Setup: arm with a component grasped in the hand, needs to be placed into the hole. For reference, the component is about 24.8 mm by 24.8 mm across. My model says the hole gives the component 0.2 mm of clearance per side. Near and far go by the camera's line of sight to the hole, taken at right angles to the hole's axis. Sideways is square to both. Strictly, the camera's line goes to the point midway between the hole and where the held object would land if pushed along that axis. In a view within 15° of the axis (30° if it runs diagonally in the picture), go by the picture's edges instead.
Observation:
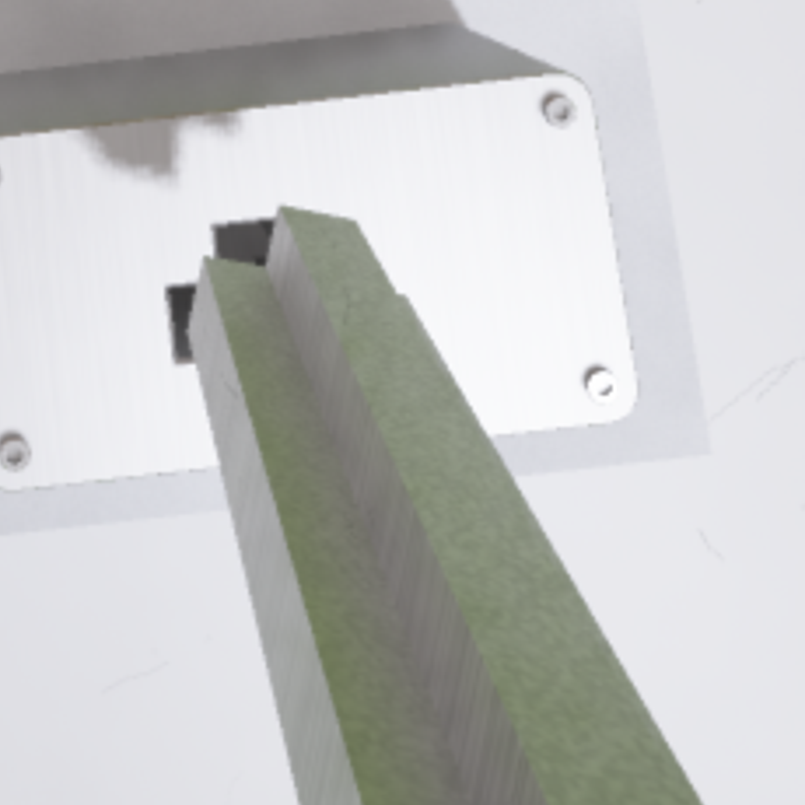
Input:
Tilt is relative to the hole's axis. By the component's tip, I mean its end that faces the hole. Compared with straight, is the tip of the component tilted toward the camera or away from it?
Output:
The tip is tilted 7° toward the camera.

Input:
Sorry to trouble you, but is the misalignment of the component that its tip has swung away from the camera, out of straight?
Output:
No

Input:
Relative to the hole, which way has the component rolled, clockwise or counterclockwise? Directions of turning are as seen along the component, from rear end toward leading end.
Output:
Clockwise

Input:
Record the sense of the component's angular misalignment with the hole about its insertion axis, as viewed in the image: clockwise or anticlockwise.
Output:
clockwise

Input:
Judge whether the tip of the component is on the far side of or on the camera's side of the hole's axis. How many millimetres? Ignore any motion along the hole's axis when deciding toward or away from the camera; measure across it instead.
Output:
Camera's side, 10 mm

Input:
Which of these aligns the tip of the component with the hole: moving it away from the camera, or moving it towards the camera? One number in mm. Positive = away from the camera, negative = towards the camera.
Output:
10

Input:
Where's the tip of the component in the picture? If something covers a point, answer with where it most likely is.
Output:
(296, 311)

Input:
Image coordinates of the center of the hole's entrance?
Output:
(260, 315)

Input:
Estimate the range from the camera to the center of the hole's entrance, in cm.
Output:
23.7 cm

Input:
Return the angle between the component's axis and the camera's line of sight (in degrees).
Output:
26 degrees

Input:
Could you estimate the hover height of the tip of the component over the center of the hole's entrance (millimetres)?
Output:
36 mm

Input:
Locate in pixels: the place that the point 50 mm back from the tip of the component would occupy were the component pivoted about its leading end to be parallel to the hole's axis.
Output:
(391, 489)

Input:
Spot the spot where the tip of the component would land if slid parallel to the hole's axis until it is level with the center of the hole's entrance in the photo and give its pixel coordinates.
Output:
(254, 233)
